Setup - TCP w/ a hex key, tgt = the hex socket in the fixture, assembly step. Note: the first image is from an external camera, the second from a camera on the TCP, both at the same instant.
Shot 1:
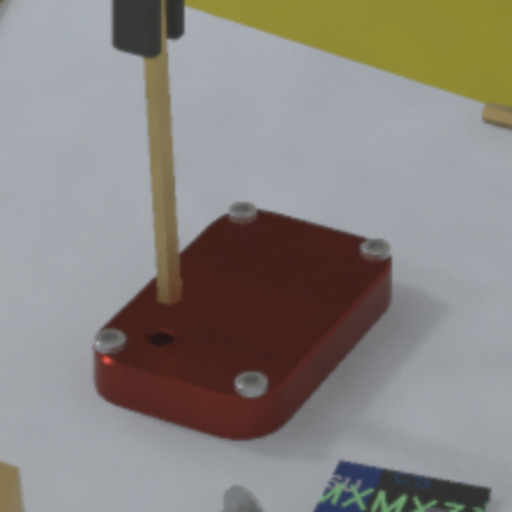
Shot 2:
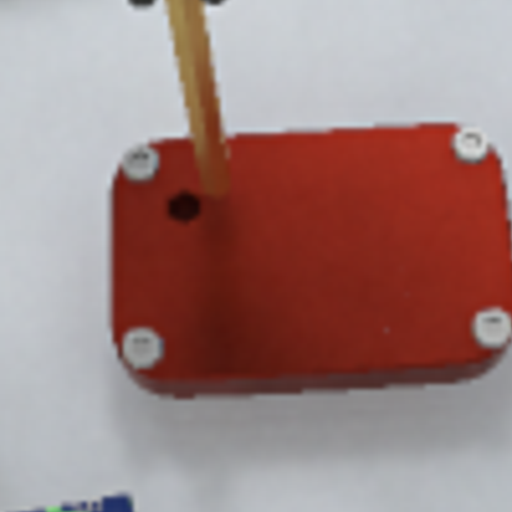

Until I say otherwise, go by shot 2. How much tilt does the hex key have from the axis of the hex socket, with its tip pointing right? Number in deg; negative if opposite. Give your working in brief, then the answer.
Tip at (217, 184)
50 mm back along its center line: (189, 30)
If it were straight, that would be at (199, 36)
The difference has a component of 8.5 px left
At about 7.24 px/mm, that's 8.5 / 7.24 = 1.2 mm
Its top leans asin(1.2 / 50) = 1° that way, so its tip points right
So: 1
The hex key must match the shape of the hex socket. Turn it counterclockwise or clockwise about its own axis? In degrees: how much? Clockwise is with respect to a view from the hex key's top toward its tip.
Hard to tell from this view: probably between 4 degrees clockwise and 27 degrees counterclockwise. A closer look or another angle would help.
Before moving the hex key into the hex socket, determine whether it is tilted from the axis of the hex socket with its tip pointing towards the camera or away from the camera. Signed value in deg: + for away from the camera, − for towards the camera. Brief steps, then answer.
If it were straight, the hex key would be seen about 24° from end-on
It's seen about 25° from end-on
Its top leans 25 - 24 = 1° away from the camera, so its tip points towards the camera
So: -1
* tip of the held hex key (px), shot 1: (169, 298)
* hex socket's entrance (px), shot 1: (160, 336)
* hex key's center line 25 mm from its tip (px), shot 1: (164, 198)
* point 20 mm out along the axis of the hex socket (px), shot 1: (158, 257)
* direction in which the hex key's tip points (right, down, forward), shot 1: [-0.01, 0.89, 0.46]
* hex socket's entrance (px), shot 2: (184, 205)
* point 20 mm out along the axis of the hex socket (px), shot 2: (175, 155)
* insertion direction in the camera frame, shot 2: [0.06, 0.54, 0.84]
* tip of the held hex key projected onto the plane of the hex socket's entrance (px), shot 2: (218, 198)
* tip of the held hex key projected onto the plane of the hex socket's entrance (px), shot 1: (170, 321)
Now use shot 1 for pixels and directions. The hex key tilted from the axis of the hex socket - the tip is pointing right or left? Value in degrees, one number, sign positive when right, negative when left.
2
